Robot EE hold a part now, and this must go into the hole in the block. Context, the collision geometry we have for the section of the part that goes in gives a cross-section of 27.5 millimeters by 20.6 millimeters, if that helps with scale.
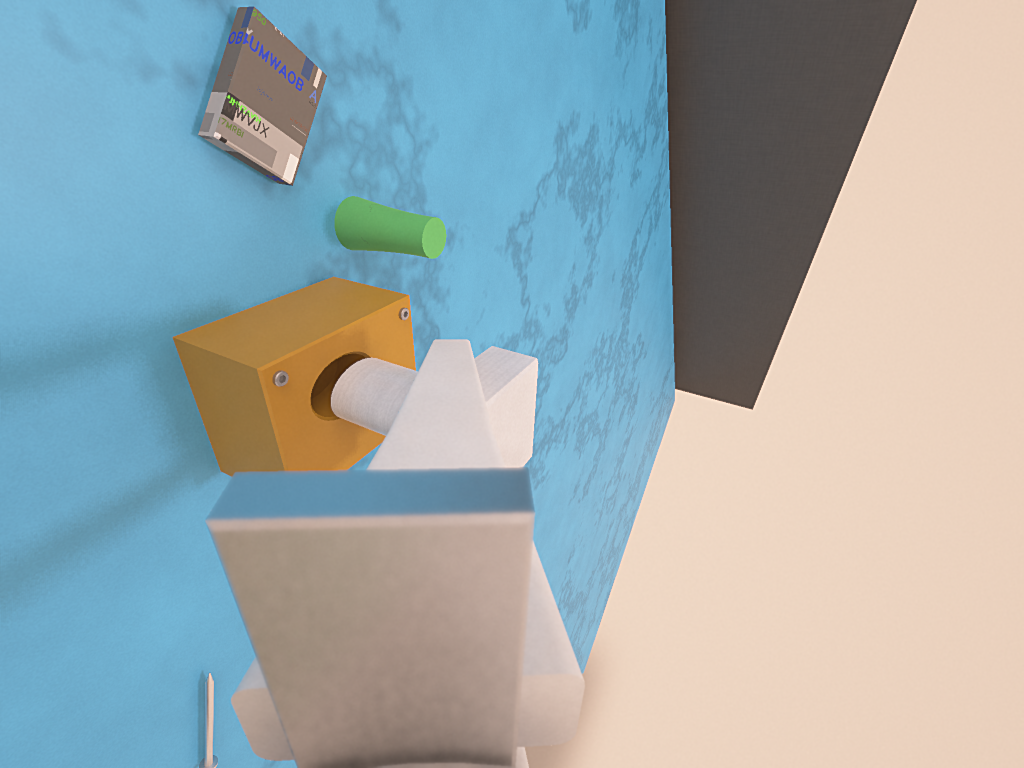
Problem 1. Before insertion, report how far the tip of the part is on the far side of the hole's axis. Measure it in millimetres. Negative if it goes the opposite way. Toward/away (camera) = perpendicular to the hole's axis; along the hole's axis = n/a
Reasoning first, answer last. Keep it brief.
Tip at (360, 388), hole at (345, 385)
Gap along the axis ≈ 3.6 mm
Pushed straight in, it lands at (353, 385)
Its miss has a component of 7.4 px away from the camera
Scale that way ≈ 1.95 px/mm
Offset = 7.4 / 1.95 = 3.8 mm
Answer: 3.8
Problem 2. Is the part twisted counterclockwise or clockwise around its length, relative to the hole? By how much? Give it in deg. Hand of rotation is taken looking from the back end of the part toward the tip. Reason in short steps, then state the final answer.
Across its tip, its midline runs from (357, 362) to (364, 412)
Matched to the hole, that would run from (356, 362) to (364, 412)
So it's rolled about 1° clockwise
Answer: 1 degree clockwise
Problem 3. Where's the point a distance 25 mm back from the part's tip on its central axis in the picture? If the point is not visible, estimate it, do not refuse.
(418, 408)
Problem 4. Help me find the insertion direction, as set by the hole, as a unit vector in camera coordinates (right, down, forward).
[-0.88, -0.27, 0.40]
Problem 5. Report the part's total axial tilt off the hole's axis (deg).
0
